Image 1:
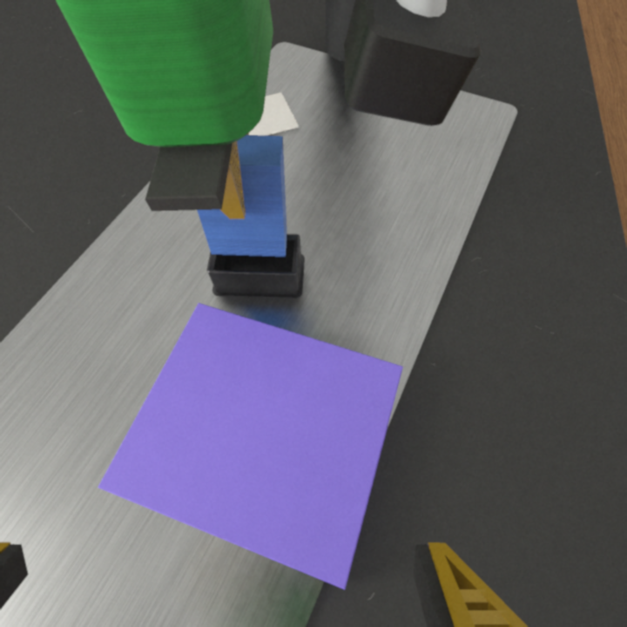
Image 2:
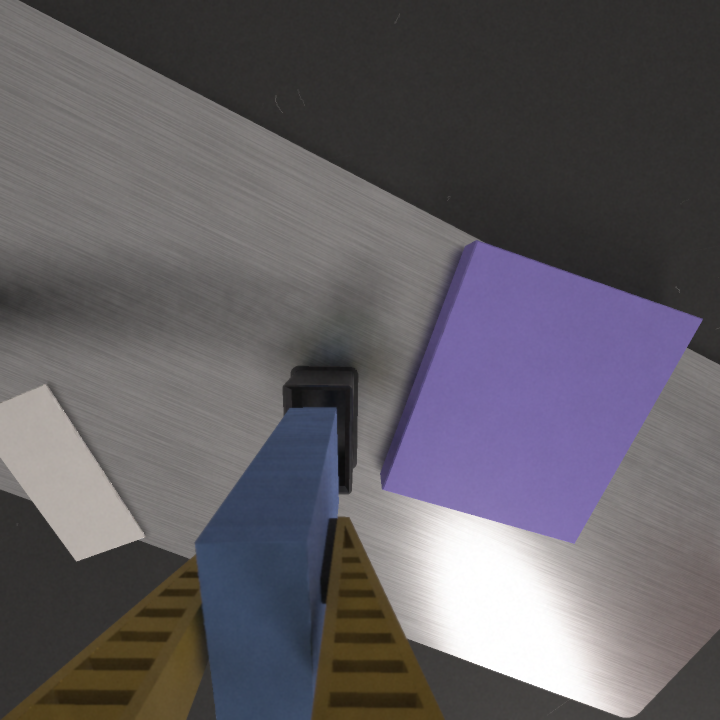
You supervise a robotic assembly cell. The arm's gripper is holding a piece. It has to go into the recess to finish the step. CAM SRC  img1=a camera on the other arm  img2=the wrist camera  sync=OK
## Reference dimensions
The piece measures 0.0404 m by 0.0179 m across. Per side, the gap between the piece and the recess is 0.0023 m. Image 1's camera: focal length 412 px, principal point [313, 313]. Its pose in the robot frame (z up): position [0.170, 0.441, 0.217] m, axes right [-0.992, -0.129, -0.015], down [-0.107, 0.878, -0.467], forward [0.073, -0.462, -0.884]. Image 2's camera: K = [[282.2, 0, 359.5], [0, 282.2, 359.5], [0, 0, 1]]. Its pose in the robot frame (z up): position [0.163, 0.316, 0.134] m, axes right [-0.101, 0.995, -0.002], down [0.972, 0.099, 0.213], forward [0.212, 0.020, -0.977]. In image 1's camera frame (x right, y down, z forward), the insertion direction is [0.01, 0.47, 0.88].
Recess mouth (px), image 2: [318, 441]
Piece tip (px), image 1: [249, 242]
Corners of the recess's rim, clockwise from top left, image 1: [218, 235], [294, 237], [291, 269], [212, 267]
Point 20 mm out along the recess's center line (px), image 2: [310, 469]
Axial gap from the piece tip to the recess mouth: 9.4 mm
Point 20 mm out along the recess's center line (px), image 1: [248, 230]
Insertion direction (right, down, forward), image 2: [0.00, -0.21, 0.98]
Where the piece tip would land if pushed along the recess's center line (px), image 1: [252, 252]
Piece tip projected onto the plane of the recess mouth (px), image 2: [318, 444]
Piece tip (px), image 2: [315, 456]
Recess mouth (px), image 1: [254, 252]
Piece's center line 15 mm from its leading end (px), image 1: [246, 224]

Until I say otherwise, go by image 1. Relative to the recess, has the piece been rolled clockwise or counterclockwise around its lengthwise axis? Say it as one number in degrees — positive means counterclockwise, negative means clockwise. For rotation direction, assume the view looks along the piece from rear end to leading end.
1

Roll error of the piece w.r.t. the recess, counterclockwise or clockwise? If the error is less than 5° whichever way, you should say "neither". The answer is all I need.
neither

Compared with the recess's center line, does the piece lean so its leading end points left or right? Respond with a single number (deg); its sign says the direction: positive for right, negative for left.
-2

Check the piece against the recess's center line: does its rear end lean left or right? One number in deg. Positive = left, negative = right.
-2
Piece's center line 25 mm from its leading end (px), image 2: [303, 497]

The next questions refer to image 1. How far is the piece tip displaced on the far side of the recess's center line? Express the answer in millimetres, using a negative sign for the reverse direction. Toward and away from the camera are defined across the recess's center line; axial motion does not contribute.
0.3

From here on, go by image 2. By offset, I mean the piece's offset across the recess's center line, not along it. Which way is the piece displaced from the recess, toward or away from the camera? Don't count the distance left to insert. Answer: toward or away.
away
